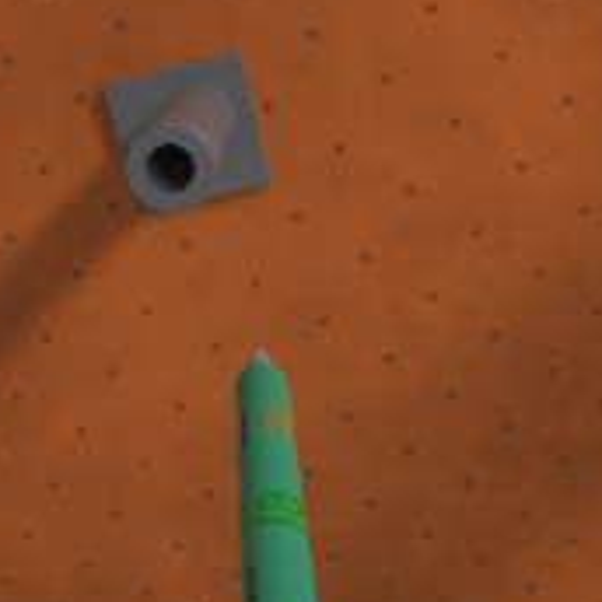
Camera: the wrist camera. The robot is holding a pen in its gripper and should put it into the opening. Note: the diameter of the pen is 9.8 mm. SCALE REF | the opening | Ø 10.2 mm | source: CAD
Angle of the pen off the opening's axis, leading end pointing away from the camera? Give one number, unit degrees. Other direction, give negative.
-0.1

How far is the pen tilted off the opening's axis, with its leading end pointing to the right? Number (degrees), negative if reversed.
-3.2

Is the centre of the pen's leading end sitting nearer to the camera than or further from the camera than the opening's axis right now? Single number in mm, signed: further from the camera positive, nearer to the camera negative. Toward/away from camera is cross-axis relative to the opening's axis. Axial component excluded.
30.7

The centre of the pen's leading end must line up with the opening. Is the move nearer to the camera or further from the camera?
Nearer
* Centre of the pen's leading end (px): [258, 347]
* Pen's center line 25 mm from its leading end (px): [262, 402]
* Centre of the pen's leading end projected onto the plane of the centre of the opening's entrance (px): [258, 334]
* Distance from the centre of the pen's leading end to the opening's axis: 40.0 mm
